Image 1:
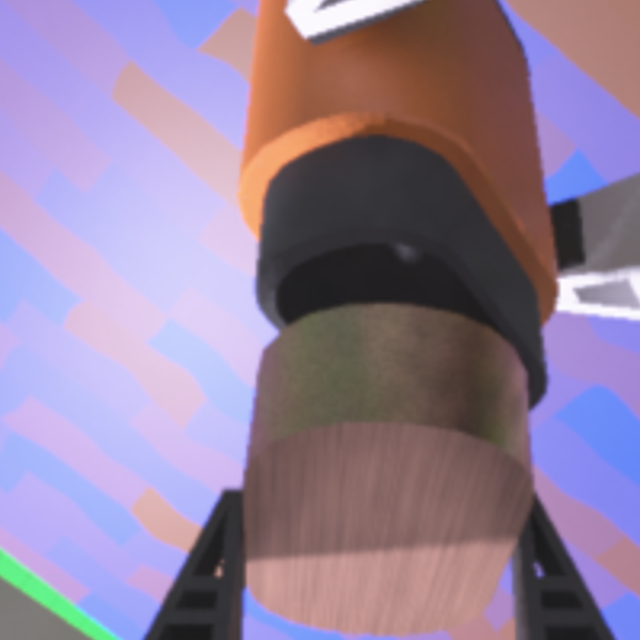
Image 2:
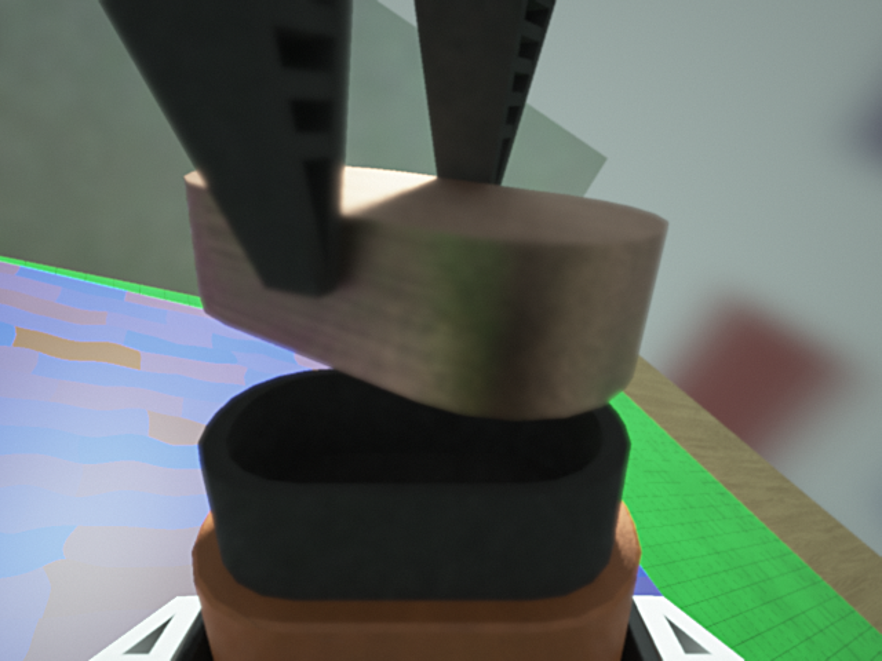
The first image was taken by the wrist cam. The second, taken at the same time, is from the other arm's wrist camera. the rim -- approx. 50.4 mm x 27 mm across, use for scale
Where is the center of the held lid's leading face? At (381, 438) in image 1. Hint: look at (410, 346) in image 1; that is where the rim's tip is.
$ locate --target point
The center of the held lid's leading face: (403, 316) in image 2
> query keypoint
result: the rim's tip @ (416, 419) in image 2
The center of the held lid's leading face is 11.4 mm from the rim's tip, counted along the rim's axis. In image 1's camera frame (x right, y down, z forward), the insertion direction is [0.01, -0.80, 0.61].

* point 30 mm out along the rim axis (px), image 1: (416, 567)
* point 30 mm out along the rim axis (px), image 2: (410, 162)
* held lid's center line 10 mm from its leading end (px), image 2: (405, 236)
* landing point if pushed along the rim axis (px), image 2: (405, 396)
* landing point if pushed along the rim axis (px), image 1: (380, 363)
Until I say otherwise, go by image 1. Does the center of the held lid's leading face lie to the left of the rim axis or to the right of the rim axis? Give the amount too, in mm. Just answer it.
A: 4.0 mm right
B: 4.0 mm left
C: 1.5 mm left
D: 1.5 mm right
B
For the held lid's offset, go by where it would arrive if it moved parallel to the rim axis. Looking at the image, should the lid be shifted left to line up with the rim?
No
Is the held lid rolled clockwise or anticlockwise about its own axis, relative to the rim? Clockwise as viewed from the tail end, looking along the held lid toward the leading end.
clockwise
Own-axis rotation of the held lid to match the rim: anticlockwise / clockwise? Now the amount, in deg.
33 degrees anticlockwise
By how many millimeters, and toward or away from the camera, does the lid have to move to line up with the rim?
3.9 mm toward the camera.
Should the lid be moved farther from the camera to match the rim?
No
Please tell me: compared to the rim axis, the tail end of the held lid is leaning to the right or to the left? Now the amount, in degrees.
2 degrees left
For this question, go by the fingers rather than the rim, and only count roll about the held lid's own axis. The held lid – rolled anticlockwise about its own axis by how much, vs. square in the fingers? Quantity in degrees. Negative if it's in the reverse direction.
-5
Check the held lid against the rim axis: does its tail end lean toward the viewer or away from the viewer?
toward
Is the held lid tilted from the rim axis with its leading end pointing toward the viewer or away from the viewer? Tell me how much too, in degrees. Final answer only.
3 degrees away
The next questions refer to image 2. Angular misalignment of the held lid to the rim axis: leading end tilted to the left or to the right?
left
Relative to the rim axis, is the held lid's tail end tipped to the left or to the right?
right
